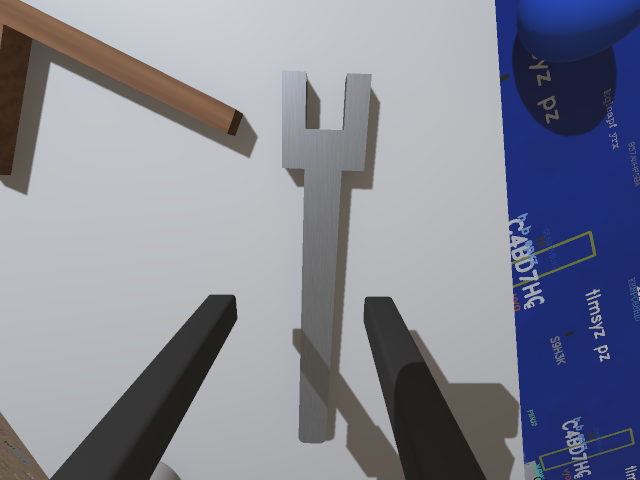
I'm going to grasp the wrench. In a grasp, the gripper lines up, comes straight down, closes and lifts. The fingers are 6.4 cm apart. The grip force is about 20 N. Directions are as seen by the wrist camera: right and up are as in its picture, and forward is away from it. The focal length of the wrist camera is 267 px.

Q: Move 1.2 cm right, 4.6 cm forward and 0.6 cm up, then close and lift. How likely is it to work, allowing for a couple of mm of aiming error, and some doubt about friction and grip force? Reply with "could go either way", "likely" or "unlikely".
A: could go either way

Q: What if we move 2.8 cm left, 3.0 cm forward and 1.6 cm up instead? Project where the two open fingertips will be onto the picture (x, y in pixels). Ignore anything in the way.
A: [207, 268] and [310, 269]

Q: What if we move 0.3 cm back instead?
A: [236, 307] and [364, 309]

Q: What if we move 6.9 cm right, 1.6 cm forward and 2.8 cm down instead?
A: [367, 347] and [479, 349]

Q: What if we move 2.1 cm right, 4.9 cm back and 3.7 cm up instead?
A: [256, 230] and [452, 232]

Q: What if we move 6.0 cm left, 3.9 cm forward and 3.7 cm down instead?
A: [164, 347] and [262, 349]

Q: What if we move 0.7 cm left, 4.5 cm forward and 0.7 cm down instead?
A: [247, 300] and [341, 301]

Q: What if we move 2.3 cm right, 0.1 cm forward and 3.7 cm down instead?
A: [282, 378] and [406, 380]

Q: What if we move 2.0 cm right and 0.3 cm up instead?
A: [276, 299] and [402, 301]
